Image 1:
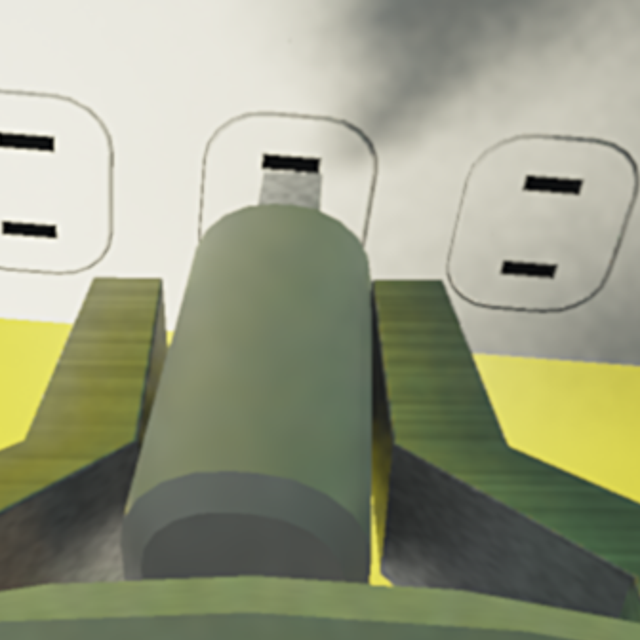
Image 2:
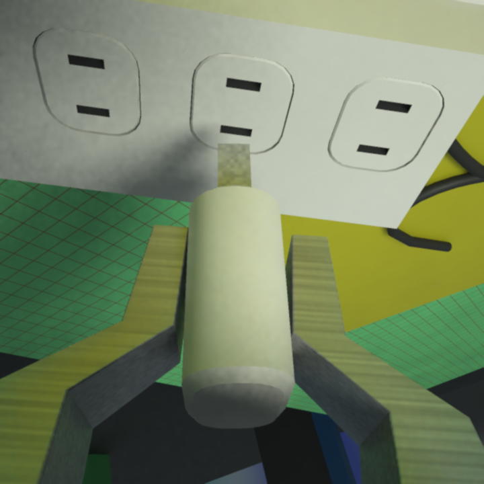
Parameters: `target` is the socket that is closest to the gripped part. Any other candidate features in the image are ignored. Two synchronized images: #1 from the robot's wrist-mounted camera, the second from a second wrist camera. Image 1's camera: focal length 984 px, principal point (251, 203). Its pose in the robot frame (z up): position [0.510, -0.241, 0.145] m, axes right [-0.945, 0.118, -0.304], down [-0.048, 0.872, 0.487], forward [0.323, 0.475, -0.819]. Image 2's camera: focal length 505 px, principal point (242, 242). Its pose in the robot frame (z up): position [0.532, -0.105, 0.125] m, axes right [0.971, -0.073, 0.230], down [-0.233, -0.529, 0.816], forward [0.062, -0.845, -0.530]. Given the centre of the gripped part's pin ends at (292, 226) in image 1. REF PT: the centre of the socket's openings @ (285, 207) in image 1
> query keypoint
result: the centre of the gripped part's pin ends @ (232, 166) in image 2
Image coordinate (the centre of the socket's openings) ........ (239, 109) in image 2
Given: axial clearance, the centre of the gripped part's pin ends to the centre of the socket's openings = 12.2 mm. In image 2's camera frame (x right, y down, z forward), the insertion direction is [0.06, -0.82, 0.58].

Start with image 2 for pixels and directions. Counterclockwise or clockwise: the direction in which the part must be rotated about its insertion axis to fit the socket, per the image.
clockwise
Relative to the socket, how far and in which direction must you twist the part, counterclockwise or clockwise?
Twist it 5° clockwise.
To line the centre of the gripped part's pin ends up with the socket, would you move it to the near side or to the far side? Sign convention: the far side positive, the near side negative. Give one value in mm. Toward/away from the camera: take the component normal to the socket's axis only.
-5.3
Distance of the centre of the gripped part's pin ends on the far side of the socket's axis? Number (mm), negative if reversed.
5.3
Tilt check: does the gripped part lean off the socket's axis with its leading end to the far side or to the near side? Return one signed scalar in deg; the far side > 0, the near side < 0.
0
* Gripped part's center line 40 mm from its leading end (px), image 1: (257, 511)
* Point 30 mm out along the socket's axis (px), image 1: (288, 371)
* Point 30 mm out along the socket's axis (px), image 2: (230, 218)
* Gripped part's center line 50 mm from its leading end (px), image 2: (237, 406)
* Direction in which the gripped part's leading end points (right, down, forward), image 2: [-0.02, -0.82, 0.57]
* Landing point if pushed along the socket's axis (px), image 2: (236, 127)
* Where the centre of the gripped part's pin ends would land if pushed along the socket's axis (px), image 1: (290, 171)
